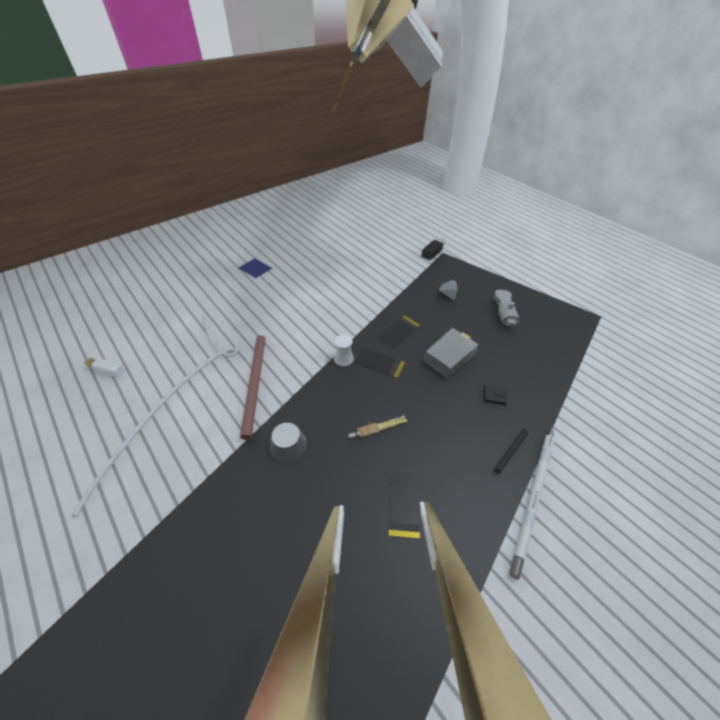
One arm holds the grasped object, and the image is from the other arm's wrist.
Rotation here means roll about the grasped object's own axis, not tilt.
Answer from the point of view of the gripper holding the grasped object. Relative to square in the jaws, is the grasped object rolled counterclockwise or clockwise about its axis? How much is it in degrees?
17° clockwise
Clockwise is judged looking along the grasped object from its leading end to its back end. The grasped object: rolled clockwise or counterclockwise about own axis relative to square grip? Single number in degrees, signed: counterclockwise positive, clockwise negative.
+17
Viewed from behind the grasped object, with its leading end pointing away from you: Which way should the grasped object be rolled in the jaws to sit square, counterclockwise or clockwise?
counterclockwise
